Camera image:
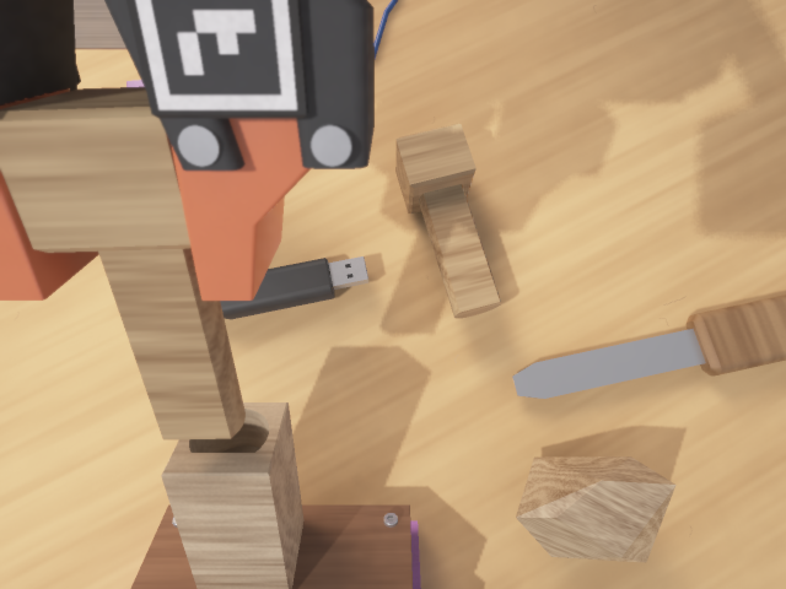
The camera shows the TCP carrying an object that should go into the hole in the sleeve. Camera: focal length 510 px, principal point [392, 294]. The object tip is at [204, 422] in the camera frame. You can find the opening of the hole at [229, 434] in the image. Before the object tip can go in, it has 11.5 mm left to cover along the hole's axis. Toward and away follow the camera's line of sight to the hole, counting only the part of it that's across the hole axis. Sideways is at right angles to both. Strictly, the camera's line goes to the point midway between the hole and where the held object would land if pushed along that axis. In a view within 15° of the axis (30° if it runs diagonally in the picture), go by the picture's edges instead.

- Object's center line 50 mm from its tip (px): [131, 165]
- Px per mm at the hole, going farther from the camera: 3.1
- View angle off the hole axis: 48°
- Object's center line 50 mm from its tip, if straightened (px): [142, 165]
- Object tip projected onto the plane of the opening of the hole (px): [214, 464]
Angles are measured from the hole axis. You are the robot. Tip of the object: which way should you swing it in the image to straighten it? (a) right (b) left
b
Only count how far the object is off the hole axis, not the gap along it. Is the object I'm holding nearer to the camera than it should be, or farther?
It's nearer than it should be.
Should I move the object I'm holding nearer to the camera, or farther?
I should move it farther.
